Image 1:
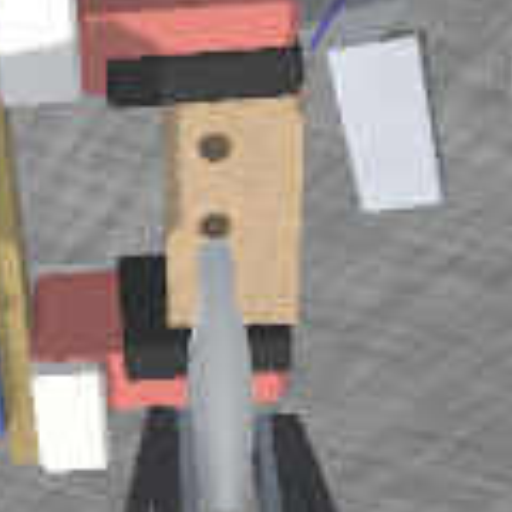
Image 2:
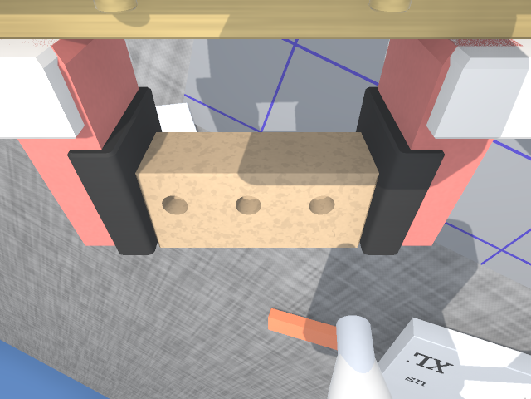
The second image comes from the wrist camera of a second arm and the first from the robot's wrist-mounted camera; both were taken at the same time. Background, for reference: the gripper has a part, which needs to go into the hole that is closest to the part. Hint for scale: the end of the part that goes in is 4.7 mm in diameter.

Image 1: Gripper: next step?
Tilt the part's rear end 7 deg nearer to the camera, pivoting on its tip. Move the part 1 mm to the right and 1 mm further from the camera. Then push it straight in.
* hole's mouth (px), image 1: (214, 147)
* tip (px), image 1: (215, 252)
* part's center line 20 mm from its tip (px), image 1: (219, 369)
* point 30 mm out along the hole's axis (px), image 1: (226, 275)
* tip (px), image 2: (352, 323)
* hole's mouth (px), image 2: (321, 205)
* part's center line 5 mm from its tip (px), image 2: (356, 360)
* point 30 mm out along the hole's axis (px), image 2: (350, 355)
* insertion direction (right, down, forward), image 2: [0.00, -0.66, 0.75]
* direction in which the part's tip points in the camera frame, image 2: [0.12, -0.64, 0.76]
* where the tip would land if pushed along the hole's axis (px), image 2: (326, 200)
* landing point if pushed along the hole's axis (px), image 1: (205, 143)
